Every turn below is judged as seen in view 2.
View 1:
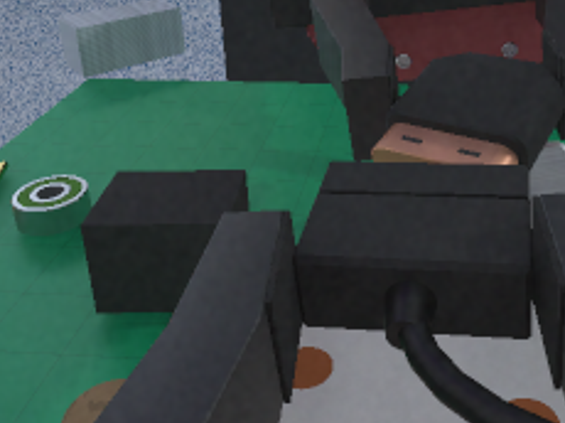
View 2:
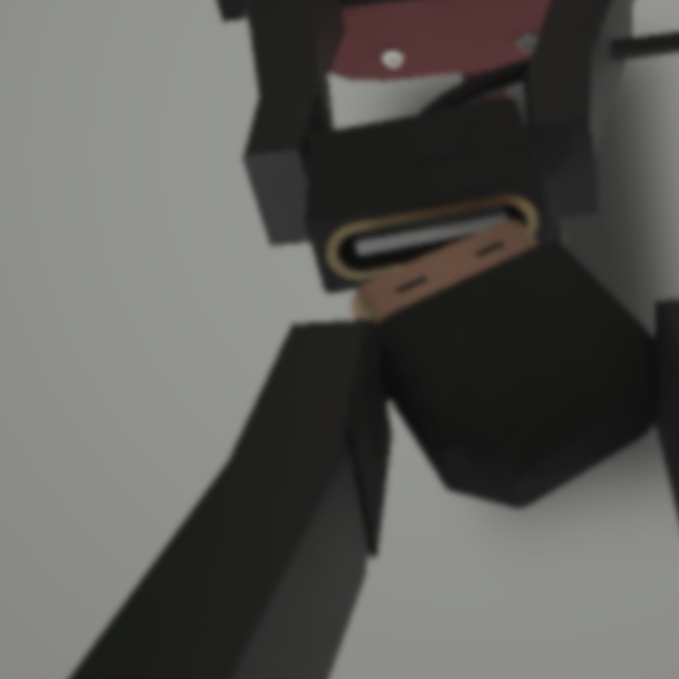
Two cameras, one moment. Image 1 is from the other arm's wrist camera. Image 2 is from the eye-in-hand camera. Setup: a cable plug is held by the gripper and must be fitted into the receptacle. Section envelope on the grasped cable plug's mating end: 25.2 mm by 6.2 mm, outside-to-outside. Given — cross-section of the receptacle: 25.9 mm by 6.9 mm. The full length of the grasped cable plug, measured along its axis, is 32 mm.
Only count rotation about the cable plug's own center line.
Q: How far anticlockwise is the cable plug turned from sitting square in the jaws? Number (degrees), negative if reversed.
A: -3
